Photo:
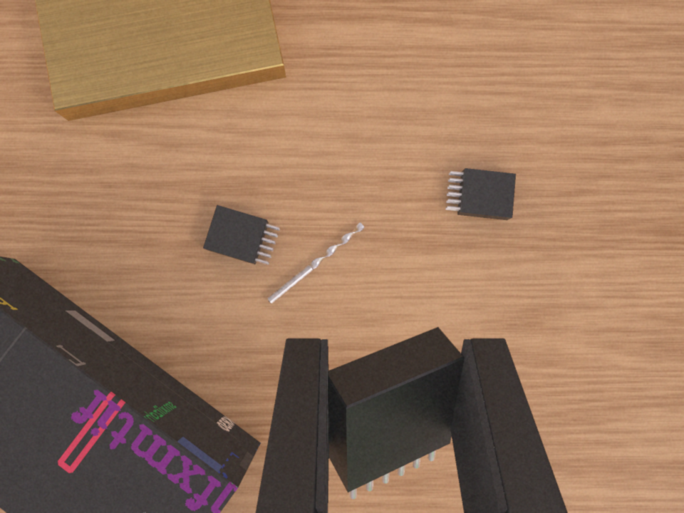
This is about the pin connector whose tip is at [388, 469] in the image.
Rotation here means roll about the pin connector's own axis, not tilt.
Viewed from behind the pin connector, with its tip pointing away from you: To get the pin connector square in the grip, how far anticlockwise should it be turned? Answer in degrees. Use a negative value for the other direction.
-26

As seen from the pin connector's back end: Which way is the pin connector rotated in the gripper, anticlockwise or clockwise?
Anticlockwise

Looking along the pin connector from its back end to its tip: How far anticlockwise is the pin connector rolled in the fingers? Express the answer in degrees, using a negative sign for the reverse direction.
26

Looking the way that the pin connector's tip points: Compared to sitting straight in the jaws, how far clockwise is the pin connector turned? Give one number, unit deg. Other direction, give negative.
-26
